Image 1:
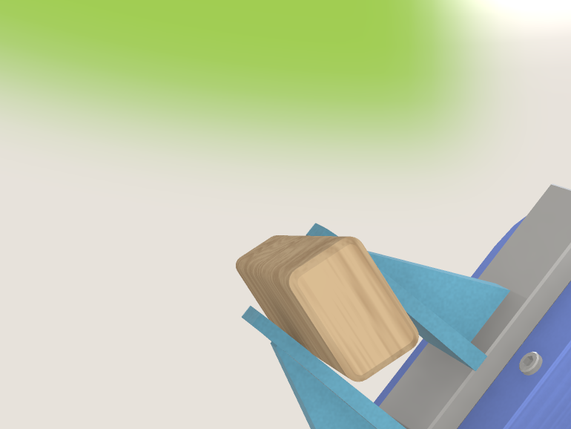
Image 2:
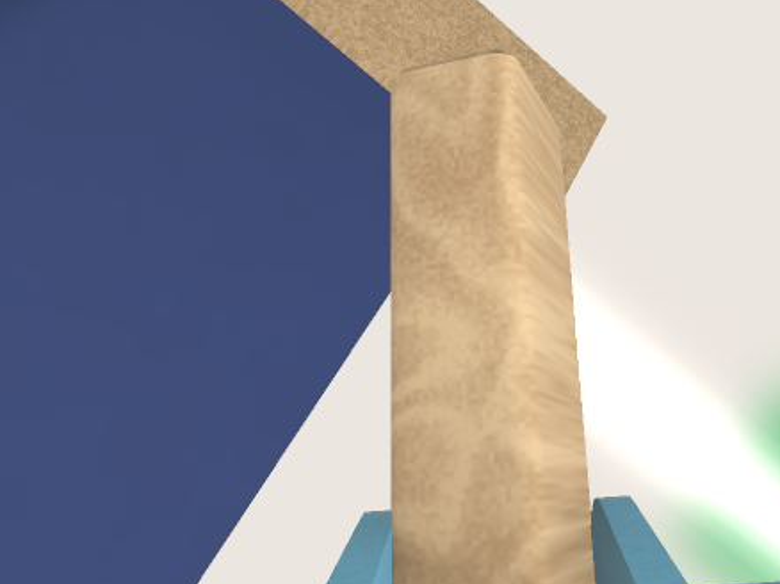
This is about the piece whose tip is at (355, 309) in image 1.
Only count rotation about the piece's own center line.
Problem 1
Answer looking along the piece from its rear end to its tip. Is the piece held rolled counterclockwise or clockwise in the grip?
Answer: Counterclockwise
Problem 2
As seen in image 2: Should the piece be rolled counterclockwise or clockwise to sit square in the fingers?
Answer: Clockwise
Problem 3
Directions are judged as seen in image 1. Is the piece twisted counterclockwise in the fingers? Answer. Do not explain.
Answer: No
